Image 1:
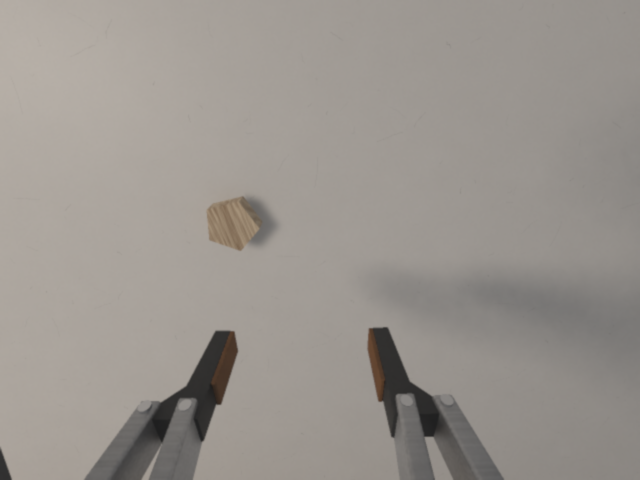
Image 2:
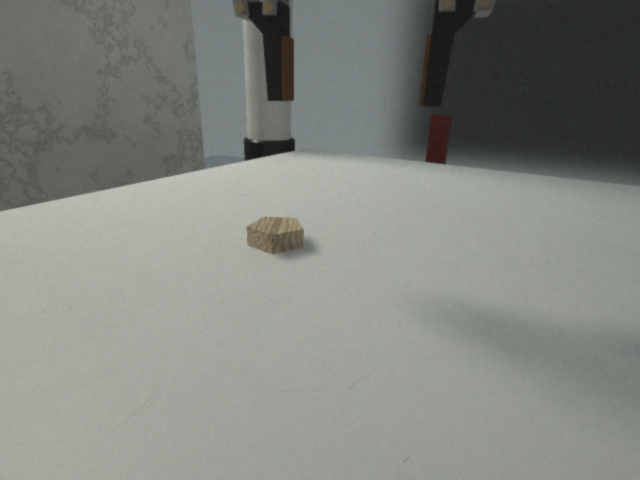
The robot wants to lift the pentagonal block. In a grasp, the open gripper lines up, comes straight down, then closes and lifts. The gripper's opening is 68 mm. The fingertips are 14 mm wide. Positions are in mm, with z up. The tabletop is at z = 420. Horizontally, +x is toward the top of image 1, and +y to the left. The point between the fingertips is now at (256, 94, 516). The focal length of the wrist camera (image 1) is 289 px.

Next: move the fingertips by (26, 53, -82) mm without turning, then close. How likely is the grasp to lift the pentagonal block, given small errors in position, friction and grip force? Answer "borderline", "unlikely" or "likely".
borderline

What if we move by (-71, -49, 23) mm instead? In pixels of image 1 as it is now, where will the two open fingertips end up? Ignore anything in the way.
(331, 467) and (454, 465)

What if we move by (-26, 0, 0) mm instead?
(242, 376) and (364, 373)
